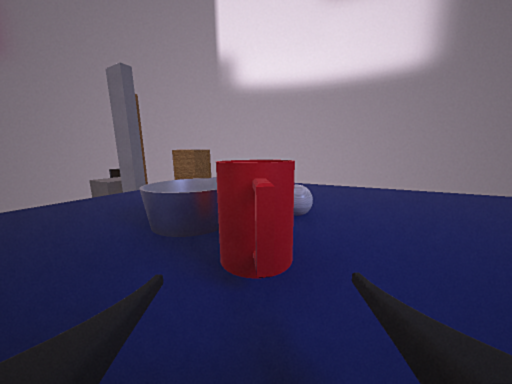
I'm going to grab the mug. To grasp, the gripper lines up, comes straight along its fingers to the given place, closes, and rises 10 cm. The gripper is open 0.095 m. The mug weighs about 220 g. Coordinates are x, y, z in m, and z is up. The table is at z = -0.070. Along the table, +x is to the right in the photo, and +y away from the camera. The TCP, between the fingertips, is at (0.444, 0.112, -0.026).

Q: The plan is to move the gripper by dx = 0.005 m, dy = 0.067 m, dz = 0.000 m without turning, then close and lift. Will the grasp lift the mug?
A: Yes

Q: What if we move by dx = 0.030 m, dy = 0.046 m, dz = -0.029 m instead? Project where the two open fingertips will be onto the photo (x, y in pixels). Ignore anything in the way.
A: (234, 275) and (360, 273)

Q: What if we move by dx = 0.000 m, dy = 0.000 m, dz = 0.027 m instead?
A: (157, 227) and (356, 225)

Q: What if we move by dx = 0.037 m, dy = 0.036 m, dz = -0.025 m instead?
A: (242, 278) and (377, 277)

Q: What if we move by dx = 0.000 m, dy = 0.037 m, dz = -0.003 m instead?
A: (188, 249) and (325, 248)

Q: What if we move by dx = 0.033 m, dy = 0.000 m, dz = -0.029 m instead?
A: (231, 327) and (410, 326)

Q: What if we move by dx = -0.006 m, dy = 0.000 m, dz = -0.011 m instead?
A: (153, 297) and (337, 295)

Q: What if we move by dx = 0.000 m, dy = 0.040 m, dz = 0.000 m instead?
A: (189, 243) and (324, 242)
